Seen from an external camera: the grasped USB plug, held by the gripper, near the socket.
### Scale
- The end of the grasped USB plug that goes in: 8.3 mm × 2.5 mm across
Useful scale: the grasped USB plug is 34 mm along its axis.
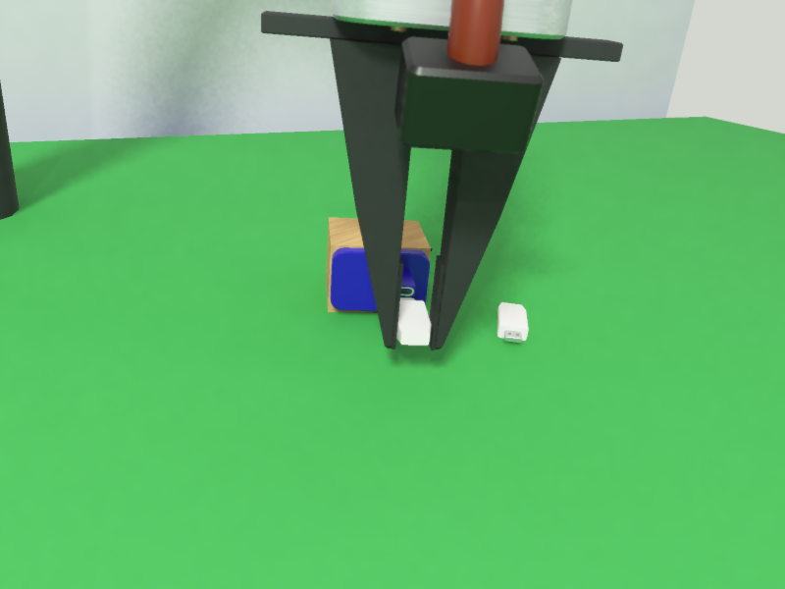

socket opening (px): (402, 291)
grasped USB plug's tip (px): (405, 300)
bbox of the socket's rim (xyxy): [393, 288, 412, 294]
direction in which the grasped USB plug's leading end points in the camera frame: [-0.10, -0.42, 0.90]
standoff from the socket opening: 9 mm
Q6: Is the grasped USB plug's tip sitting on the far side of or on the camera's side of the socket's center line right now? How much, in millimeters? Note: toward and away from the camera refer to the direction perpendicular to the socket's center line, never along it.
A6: 0 mm
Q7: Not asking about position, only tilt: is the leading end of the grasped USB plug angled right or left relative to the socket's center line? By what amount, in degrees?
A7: right, 1°
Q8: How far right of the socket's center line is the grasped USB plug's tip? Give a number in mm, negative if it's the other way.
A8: 0
